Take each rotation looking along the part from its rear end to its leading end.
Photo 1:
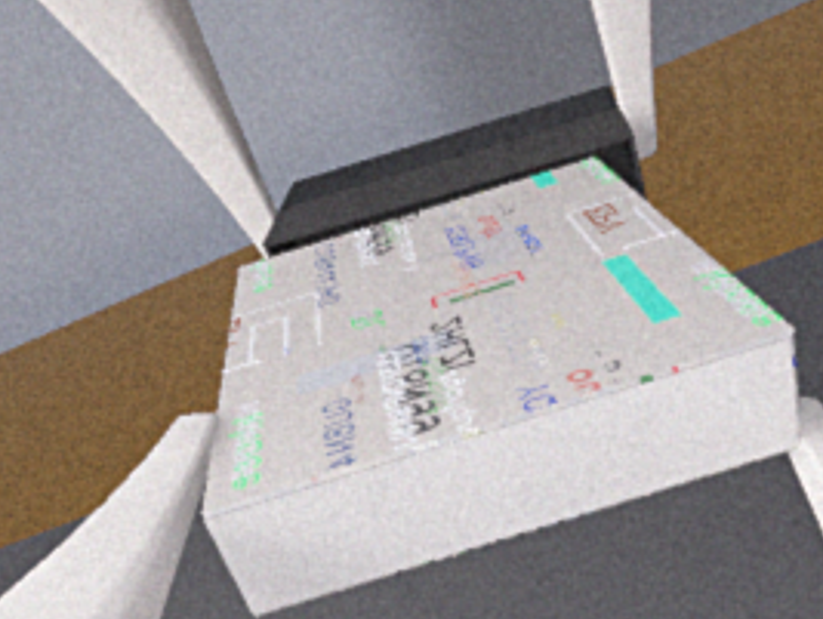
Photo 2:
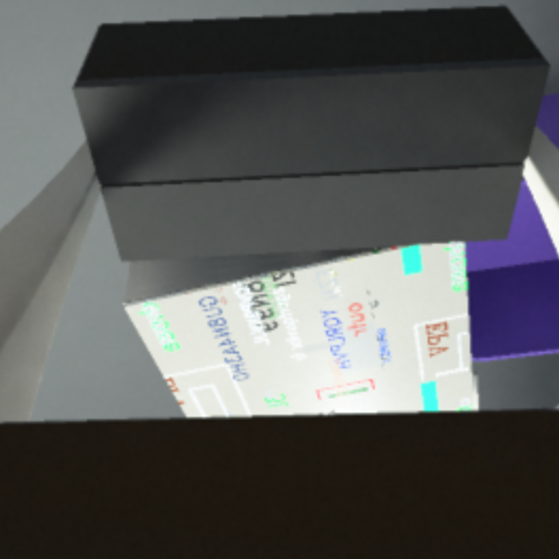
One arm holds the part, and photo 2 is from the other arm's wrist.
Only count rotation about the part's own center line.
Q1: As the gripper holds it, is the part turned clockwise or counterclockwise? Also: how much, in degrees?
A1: 12.9° counterclockwise

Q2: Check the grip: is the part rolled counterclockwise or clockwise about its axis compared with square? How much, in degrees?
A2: 12.9° counterclockwise
